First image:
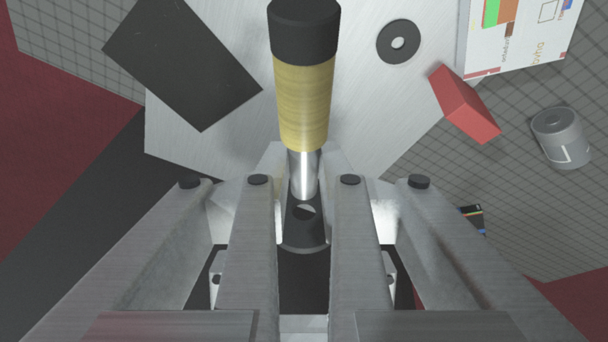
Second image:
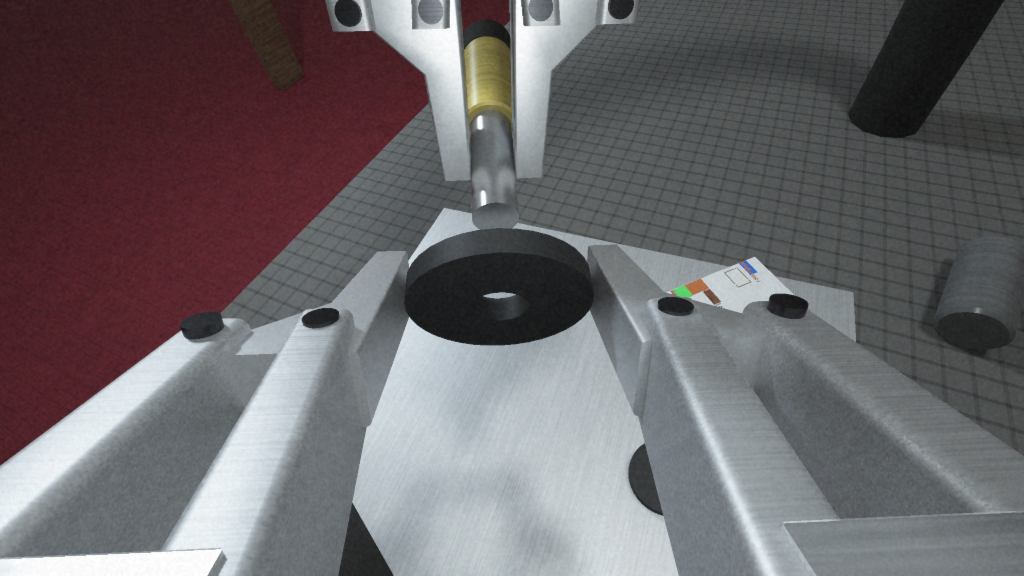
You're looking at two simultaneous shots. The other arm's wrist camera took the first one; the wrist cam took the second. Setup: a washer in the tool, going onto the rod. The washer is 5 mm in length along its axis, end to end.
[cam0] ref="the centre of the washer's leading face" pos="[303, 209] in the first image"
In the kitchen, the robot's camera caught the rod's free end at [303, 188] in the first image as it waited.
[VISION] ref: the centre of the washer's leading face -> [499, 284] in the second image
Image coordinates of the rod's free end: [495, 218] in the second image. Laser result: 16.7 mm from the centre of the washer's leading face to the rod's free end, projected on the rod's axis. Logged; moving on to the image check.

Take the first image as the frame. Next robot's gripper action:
It's lined up and straight, so slide it straight on.
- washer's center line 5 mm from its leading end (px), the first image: [303, 214]
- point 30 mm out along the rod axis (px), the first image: [303, 222]
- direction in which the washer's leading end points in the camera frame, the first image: [0.01, -0.60, -0.80]
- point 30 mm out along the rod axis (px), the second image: [502, 346]
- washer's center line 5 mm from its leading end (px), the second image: [500, 306]
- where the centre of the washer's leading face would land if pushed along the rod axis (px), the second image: [495, 218]
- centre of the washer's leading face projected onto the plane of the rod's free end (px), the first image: [303, 188]
